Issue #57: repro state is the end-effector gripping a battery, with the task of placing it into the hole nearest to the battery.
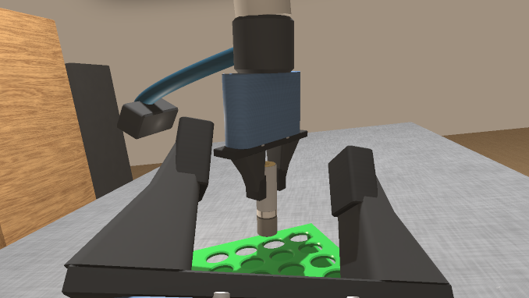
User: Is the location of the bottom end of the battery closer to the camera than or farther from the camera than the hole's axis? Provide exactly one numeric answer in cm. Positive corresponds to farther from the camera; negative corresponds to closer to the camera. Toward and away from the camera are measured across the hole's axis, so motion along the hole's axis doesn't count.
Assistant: 0.0
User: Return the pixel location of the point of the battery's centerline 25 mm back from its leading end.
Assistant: (266, 206)
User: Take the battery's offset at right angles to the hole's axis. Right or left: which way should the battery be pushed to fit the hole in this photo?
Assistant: It should be pushed to the right.
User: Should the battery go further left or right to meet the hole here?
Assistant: right
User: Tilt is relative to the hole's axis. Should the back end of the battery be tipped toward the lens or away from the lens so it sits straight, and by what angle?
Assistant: Away from the lens, 5°
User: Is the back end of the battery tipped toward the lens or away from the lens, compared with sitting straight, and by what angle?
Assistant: Toward the lens, 5°
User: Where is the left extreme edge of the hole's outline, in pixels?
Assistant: (263, 244)
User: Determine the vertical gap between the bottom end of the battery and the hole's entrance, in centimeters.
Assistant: 1.1
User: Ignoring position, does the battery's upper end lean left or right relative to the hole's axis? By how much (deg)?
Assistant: 6° right
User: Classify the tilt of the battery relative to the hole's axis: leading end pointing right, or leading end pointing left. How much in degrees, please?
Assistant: 6° left
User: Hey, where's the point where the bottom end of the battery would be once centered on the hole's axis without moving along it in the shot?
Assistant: (272, 231)
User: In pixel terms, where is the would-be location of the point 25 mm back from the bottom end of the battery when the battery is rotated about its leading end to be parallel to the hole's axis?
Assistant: (263, 206)
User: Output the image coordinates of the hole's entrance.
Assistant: (273, 242)
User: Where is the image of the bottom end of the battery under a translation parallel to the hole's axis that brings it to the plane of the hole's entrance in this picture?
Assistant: (268, 243)
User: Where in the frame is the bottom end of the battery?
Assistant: (267, 232)
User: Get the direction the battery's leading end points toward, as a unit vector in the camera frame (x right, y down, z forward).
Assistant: [0.01, 0.96, 0.26]
